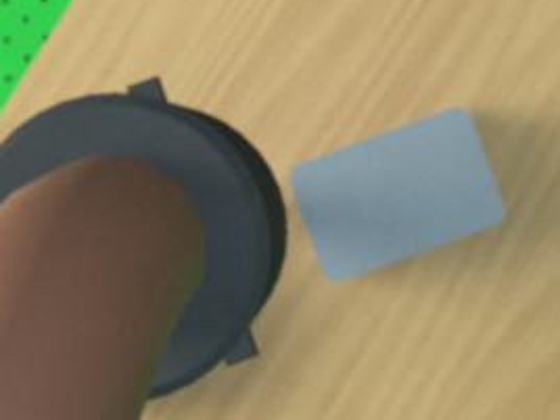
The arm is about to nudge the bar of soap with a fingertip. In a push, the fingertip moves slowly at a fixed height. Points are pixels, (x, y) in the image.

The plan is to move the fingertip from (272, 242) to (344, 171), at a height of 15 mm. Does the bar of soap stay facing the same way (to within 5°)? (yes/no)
no
